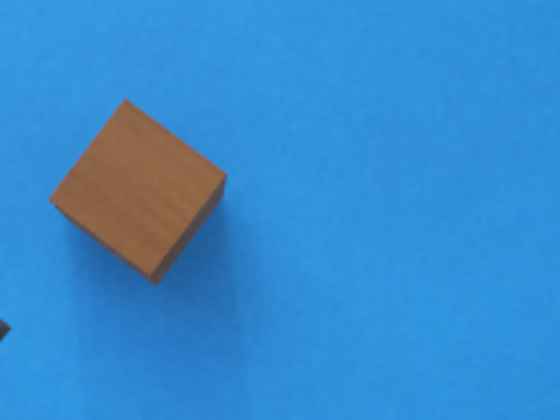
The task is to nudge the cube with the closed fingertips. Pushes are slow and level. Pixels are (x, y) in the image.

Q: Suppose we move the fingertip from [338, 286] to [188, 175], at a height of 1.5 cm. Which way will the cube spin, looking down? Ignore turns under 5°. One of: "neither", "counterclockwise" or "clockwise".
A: counterclockwise

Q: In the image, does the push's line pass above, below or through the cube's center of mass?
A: Above it

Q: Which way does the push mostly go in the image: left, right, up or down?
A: left
